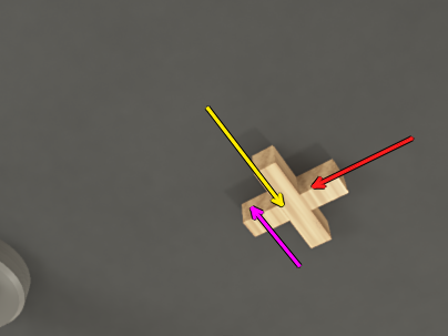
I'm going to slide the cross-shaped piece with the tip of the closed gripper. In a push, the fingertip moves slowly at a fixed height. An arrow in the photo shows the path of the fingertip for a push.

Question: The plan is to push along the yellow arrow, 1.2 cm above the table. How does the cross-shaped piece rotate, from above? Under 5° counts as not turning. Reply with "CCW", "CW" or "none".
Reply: CCW

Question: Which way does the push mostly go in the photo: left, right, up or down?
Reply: down

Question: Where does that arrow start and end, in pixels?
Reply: From [207, 108] to [281, 204]
